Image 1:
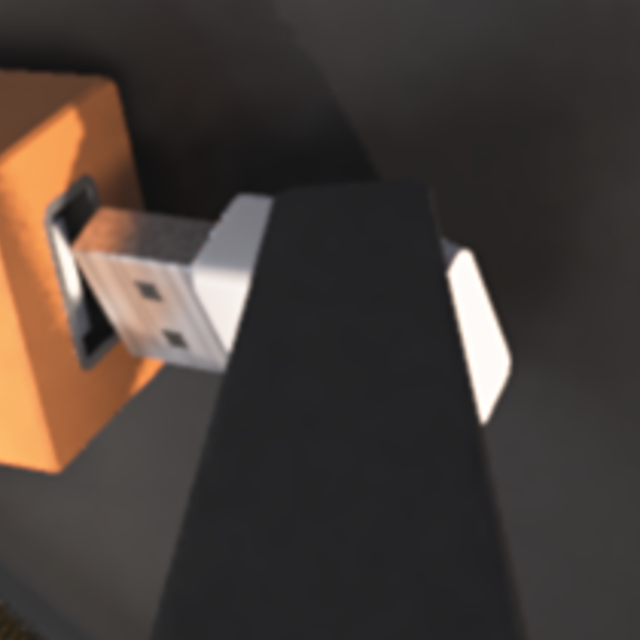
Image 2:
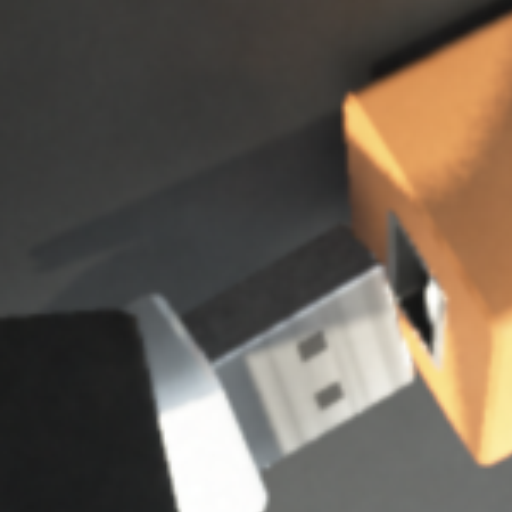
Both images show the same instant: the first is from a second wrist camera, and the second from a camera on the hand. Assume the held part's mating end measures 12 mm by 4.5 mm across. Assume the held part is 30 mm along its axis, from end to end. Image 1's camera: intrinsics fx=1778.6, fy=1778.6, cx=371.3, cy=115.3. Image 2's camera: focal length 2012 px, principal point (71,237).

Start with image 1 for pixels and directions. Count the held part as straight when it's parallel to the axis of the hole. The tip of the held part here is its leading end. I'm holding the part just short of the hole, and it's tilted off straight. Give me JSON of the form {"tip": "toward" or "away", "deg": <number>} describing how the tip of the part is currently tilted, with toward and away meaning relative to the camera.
{"tip": "away", "deg": 3}

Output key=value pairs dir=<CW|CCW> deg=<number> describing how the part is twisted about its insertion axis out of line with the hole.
dir=CCW deg=18

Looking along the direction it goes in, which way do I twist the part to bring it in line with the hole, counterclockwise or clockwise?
Twist it 18° clockwise.

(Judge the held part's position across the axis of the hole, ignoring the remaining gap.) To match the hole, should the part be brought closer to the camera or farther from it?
Closer

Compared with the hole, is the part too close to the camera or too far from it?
Too far

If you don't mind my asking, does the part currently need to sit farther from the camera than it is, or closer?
closer

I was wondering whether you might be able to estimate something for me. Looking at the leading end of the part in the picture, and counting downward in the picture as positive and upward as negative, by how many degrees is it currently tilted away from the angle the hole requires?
-2°

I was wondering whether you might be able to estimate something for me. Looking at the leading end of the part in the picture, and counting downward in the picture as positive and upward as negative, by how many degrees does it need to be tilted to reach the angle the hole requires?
+2°
